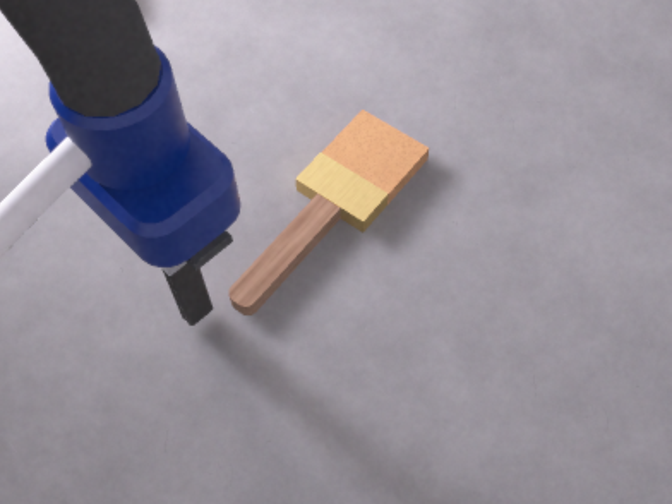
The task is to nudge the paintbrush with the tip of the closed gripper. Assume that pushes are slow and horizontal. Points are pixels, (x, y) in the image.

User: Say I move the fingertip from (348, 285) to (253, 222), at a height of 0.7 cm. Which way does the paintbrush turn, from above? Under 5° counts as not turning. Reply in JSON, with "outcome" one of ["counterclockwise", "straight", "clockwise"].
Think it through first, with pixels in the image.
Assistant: In the image, it goes mostly left.
The center of mass is at (336, 198).
The push's line passes below the center of mass.
Pushing left, below the center of mass, turns it clockwise.
Answer: {"outcome": "clockwise"}
